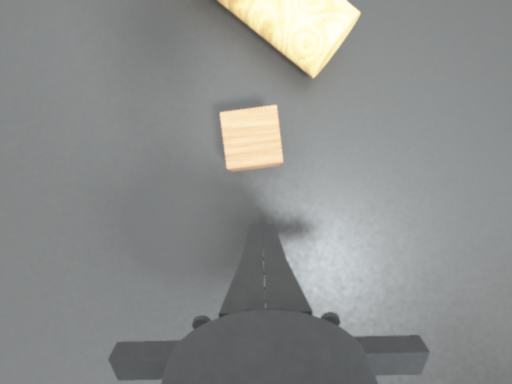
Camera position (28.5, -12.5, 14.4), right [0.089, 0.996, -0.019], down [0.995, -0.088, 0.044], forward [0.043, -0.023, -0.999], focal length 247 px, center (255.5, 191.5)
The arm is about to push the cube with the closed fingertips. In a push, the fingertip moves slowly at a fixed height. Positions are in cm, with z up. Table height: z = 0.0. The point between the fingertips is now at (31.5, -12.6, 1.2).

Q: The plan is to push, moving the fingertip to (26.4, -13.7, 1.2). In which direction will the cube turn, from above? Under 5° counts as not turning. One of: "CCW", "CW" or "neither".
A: CW
